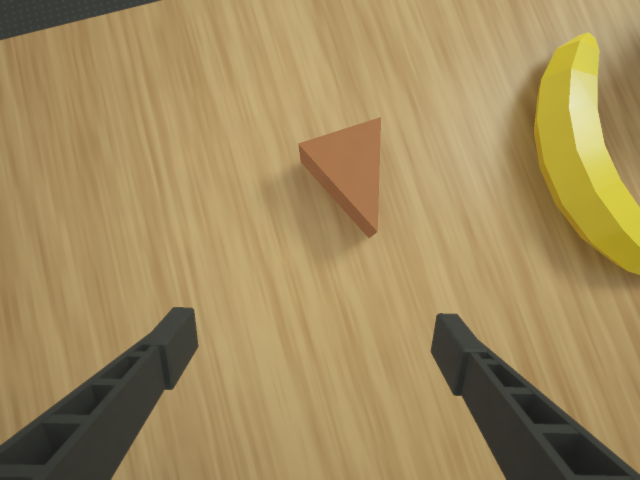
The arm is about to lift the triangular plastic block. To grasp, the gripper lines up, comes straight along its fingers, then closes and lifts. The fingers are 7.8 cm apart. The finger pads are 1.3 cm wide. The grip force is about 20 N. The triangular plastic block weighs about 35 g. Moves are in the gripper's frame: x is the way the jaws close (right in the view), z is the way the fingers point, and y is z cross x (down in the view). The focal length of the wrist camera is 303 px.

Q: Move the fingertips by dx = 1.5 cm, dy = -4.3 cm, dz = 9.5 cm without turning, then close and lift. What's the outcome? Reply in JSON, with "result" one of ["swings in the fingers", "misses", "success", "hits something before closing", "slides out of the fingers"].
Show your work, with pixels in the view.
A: Open fingertips: (278, 171) and (411, 174)
Their height above the table: 1.3 cm
Way in: clear.
The fingers overlap it by 1.8 cm from their tips.
Width at the pads: 3.8 cm
Once gripped, the pads press on it about 20° from head-on.
Weight: about 35 g
Center of mass: (349, 171)
The pads can hold that.
Answer: {"result": "success"}
